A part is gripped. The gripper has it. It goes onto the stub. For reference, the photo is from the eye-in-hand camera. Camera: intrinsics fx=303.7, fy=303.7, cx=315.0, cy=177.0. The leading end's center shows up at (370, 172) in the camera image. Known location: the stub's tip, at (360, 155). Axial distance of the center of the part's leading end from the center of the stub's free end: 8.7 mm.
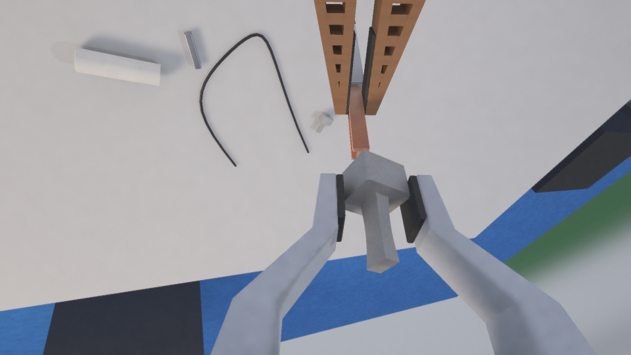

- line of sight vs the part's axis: 49 deg
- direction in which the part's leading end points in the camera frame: [0.01, -0.76, 0.65]
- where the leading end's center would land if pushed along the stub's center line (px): (367, 153)
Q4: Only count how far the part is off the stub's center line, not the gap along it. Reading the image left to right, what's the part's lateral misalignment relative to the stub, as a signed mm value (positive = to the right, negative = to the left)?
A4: +3 mm
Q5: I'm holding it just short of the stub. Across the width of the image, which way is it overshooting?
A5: To the right.
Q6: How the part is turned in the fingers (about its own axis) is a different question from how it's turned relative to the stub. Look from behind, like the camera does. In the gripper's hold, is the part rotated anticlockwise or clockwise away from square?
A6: It's rotated clockwise by 27 degrees.
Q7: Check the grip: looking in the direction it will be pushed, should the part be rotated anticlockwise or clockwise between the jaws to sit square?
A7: It should be rotated anticlockwise between the jaws.
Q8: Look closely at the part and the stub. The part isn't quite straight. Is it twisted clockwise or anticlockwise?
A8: clockwise
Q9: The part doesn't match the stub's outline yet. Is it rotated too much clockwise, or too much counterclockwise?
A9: It's rotated too much clockwise.
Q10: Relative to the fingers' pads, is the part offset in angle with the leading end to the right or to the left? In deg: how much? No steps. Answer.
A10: 0 deg
